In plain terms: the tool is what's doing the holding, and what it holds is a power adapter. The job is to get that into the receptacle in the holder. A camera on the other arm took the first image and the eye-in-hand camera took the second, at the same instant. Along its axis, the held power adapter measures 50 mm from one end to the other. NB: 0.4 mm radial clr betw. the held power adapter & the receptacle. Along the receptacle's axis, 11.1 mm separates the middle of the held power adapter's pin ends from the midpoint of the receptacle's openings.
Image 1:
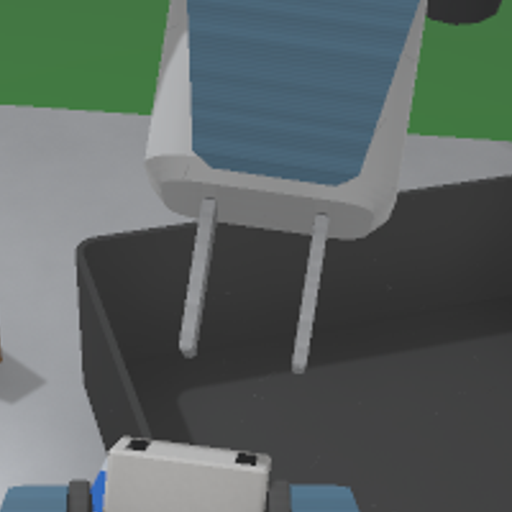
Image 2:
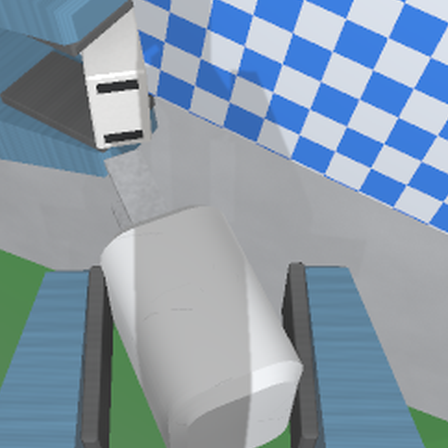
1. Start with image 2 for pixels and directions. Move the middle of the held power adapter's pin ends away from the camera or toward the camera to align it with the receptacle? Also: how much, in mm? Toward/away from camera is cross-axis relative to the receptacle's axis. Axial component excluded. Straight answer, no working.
Toward, 4 mm
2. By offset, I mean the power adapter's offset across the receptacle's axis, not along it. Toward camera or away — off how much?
4 mm away from the camera.
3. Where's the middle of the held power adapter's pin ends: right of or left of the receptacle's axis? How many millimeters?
Left, 1 mm
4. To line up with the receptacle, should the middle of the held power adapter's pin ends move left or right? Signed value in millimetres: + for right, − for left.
+1
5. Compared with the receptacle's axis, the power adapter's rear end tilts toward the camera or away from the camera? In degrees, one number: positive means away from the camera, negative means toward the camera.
+2
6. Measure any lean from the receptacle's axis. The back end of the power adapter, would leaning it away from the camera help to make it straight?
No
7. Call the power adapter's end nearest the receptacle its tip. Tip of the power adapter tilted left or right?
Left
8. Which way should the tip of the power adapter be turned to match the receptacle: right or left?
Right
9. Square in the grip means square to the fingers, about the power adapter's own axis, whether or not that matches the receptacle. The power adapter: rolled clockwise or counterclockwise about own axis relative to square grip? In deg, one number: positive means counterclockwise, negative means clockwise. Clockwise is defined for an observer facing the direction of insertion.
0
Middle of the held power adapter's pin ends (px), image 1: [242, 362]
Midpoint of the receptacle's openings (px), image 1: [192, 452]
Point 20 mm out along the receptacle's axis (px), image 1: [212, 278]
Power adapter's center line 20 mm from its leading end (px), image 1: [269, 188]
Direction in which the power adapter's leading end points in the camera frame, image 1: [-0.16, 0.99, -0.01]
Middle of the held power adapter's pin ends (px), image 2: [124, 178]
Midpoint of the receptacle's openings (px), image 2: [120, 112]
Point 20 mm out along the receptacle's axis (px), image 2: [136, 202]
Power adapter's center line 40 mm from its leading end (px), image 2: [214, 372]
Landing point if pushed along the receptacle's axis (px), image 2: [116, 130]
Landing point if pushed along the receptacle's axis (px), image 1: [230, 458]
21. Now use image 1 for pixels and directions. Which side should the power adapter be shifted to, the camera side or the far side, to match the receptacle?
The far side, 1 mm.
